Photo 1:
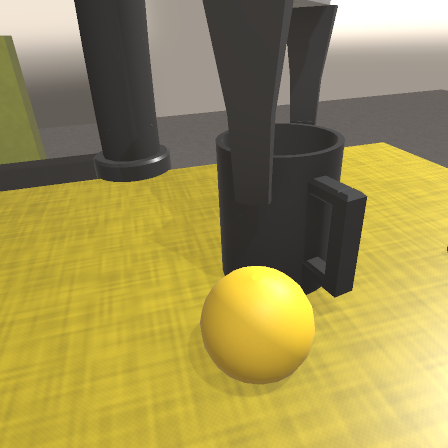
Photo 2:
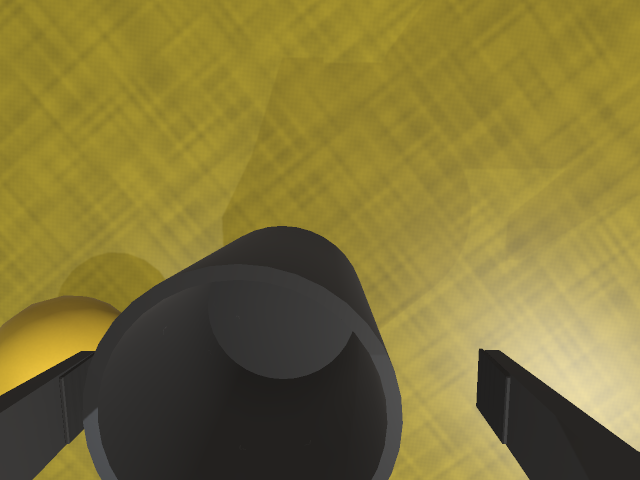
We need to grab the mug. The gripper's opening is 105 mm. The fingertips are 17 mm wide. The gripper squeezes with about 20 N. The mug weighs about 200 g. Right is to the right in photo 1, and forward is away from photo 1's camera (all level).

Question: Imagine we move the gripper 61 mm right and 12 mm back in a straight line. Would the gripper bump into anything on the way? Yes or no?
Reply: Yes
